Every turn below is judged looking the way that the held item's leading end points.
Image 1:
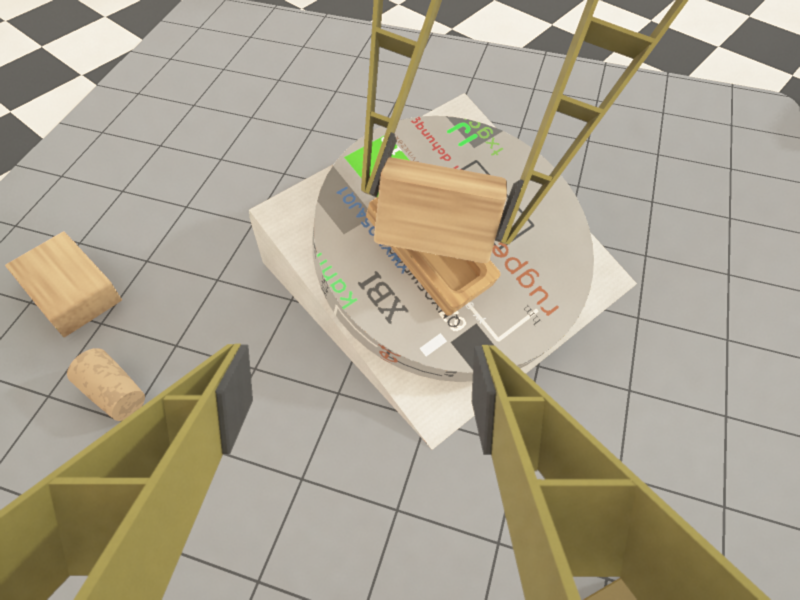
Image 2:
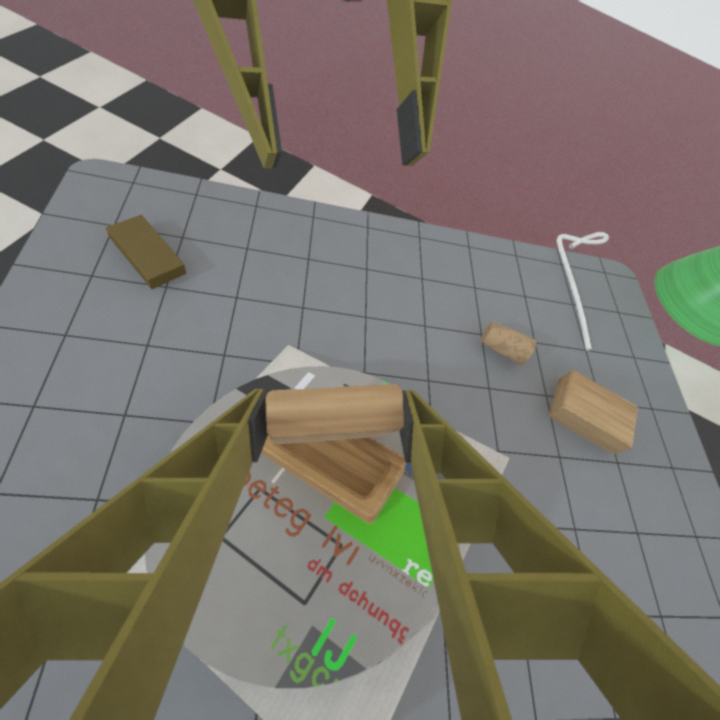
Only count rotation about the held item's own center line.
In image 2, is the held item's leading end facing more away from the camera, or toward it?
away
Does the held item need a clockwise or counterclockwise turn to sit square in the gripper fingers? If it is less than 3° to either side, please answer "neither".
clockwise
